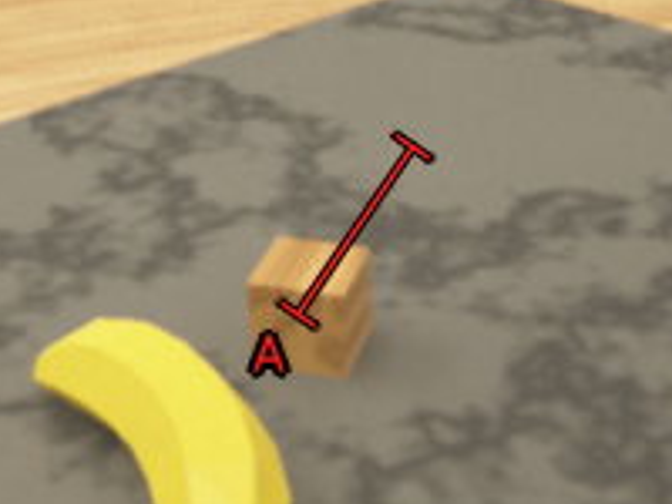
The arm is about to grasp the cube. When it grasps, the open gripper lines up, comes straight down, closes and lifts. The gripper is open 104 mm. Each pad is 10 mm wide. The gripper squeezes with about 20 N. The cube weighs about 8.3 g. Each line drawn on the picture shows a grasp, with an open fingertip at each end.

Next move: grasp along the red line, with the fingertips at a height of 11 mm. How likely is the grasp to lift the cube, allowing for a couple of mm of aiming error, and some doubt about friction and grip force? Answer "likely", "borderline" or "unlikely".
unlikely
